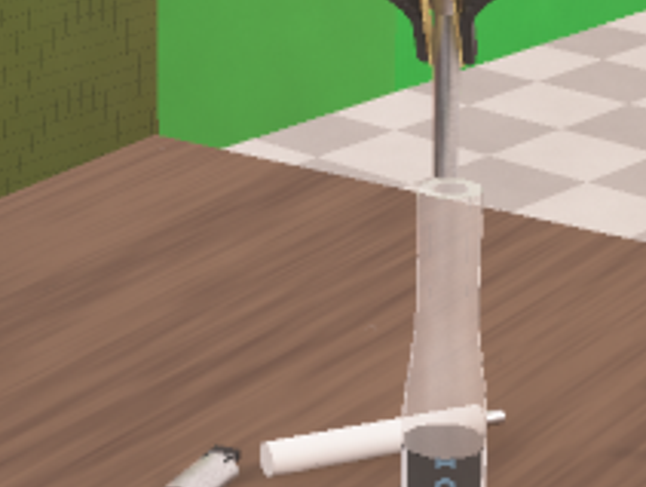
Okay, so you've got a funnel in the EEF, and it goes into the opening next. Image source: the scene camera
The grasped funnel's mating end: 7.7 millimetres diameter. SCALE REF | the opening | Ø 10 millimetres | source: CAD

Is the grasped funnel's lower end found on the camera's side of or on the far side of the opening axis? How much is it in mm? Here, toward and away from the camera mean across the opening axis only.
Can't tell exactly from this view: probably between 6.0 mm to the camera's side and 5.0 mm to the far side. A closer look or another angle would help.
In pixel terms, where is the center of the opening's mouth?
(450, 188)
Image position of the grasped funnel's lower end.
(445, 175)
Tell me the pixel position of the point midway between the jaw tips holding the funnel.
(448, 57)
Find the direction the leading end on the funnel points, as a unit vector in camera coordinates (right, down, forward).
[0.01, 0.95, 0.32]
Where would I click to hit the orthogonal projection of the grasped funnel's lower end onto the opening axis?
(451, 176)
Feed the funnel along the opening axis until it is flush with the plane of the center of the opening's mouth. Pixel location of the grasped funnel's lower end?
(445, 187)
